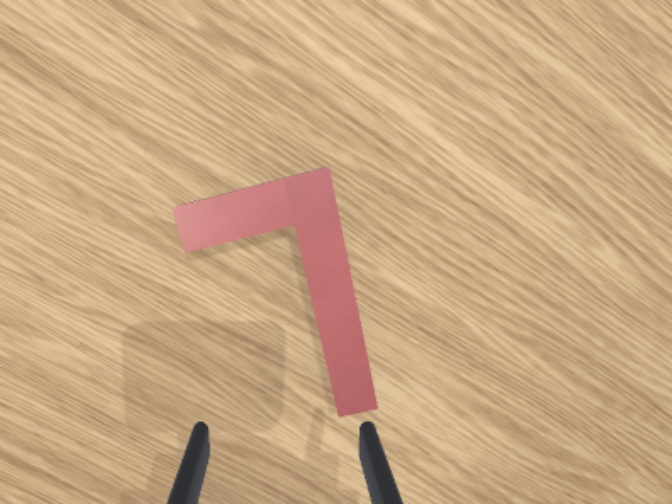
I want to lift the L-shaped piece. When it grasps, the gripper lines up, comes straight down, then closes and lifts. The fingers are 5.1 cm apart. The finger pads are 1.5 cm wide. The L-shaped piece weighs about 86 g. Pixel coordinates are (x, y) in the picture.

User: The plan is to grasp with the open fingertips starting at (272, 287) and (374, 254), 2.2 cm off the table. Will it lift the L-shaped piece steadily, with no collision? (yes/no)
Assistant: yes
